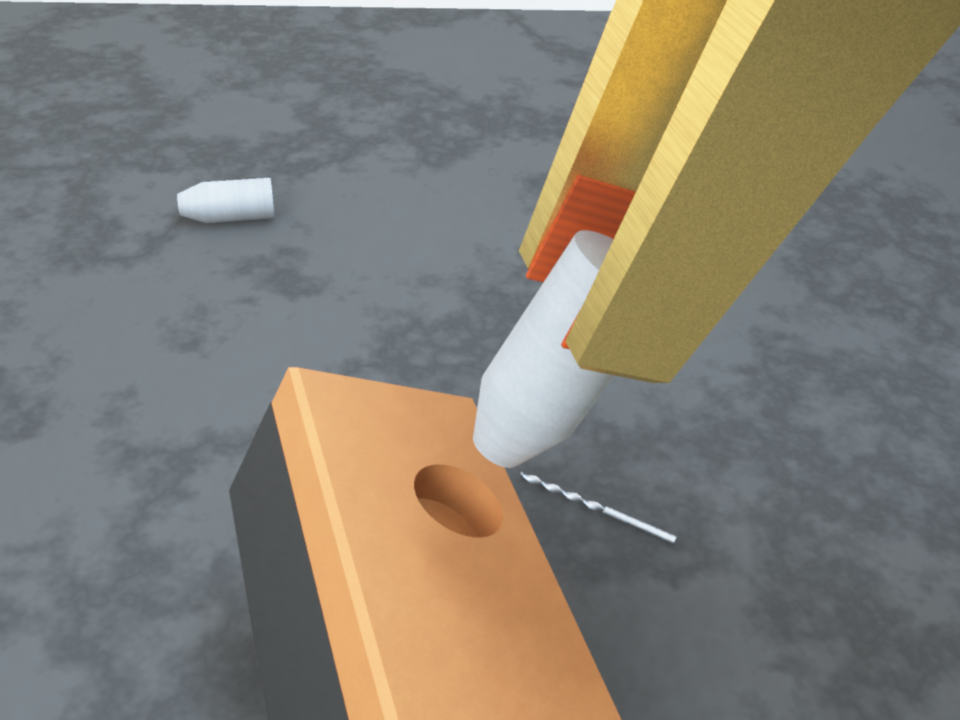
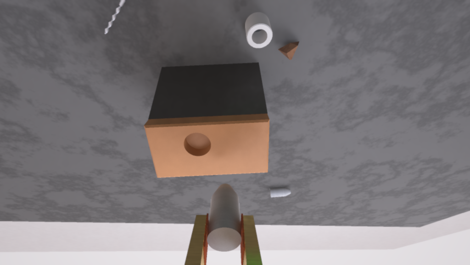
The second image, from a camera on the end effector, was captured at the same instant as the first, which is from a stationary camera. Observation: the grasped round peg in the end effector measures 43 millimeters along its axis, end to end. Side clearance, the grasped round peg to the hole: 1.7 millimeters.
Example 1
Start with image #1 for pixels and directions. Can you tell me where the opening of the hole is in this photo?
(459, 499)
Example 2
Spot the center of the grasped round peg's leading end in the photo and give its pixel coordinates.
(496, 448)
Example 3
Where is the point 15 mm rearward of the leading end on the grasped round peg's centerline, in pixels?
(537, 389)
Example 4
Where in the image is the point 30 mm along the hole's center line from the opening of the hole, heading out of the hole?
(520, 403)
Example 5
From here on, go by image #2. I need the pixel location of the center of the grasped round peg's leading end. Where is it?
(225, 189)
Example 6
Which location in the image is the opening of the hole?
(197, 144)
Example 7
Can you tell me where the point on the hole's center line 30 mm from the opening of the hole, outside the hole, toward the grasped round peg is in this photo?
(192, 166)
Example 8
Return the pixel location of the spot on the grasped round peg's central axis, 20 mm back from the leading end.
(224, 209)
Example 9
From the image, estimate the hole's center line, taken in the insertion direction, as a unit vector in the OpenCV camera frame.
[-0.02, -0.46, 0.89]
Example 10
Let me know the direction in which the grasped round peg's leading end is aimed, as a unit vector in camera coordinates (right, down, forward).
[-0.03, -0.42, 0.91]
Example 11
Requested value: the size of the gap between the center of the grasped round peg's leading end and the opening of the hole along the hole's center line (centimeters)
3.55
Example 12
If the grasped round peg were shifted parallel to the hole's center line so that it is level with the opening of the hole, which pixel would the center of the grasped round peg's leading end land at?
(225, 161)
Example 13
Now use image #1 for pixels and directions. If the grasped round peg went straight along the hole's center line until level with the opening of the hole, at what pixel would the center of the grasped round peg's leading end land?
(417, 573)
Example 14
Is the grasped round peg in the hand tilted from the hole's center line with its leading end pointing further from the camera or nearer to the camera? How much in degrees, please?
1° nearer
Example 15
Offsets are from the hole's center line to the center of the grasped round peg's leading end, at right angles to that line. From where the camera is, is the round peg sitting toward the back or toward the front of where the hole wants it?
front
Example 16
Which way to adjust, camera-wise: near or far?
Far.
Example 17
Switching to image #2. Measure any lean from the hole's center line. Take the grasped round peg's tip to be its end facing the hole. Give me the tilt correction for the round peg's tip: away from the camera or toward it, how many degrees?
Toward the camera, 2°
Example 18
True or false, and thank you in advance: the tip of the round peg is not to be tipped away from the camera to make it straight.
True
